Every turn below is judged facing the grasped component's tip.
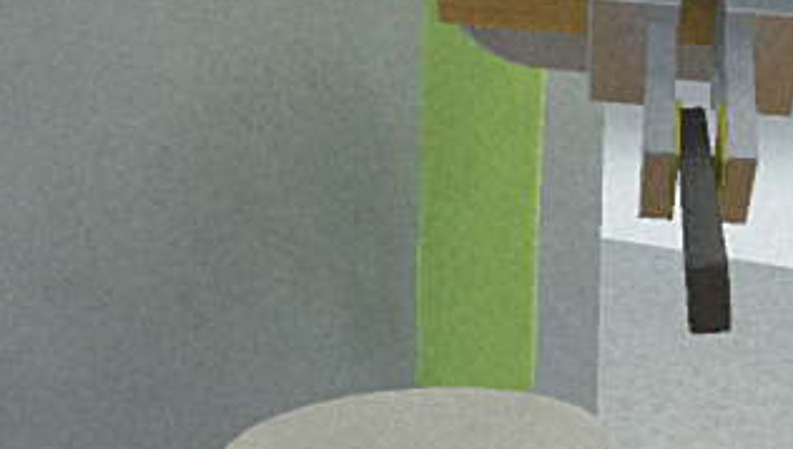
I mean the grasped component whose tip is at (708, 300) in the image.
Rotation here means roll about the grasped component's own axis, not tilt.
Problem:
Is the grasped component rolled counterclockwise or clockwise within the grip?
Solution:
counterclockwise
